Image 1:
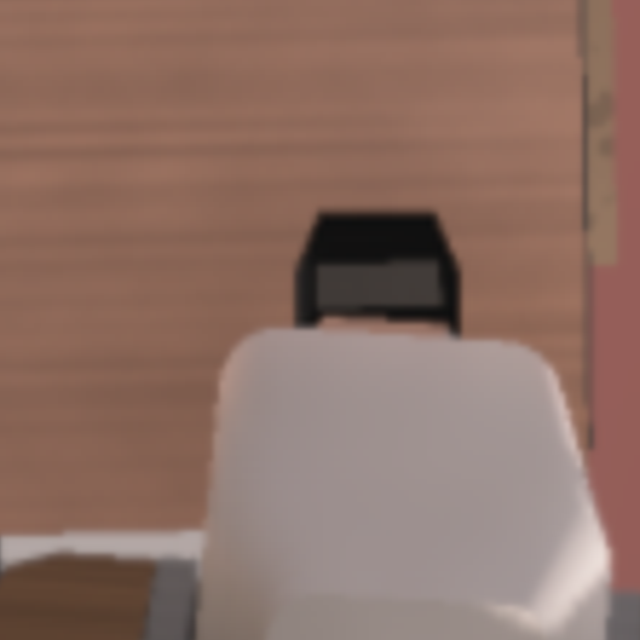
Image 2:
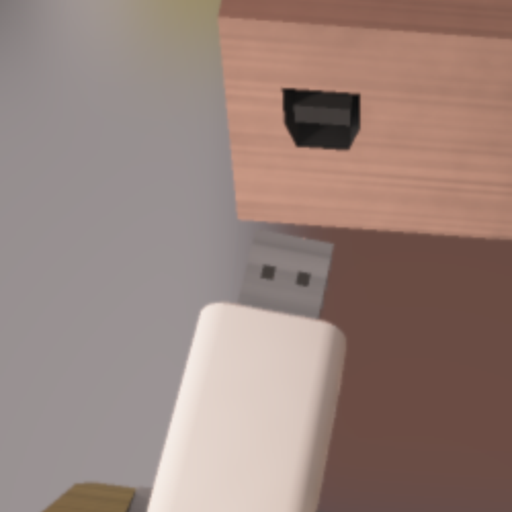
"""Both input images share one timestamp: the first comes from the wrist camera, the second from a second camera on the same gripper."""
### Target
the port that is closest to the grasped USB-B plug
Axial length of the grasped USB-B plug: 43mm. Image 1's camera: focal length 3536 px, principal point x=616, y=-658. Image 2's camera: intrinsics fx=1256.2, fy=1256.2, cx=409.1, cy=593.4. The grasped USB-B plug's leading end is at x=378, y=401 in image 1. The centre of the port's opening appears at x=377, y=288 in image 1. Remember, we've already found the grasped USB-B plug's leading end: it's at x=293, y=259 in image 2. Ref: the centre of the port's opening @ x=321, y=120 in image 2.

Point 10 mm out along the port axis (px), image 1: x=368, y=334
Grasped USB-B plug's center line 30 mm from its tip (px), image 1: x=394, y=600
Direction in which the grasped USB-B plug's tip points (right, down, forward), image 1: [-0.09, 0.05, 0.99]
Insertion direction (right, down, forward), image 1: [-0.03, 0.04, 1.00]
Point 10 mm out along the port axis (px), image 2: x=313, y=182
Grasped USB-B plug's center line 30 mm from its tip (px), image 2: x=239, y=496
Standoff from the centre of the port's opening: 21.9 mm
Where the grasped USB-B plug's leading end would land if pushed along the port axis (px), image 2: x=313, y=118
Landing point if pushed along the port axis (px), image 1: x=395, y=292

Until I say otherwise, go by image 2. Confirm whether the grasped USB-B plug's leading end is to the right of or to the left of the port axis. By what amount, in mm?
Left, 1.0 mm

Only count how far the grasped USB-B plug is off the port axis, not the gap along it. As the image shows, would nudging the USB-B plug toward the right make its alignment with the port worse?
No

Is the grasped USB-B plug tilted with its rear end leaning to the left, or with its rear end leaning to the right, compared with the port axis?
Left

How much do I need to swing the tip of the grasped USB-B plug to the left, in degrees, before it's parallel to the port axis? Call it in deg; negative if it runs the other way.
3.5

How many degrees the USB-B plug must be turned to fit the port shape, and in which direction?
5.8° counterclockwise

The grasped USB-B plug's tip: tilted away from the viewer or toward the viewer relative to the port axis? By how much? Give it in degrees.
Toward, 0.9°
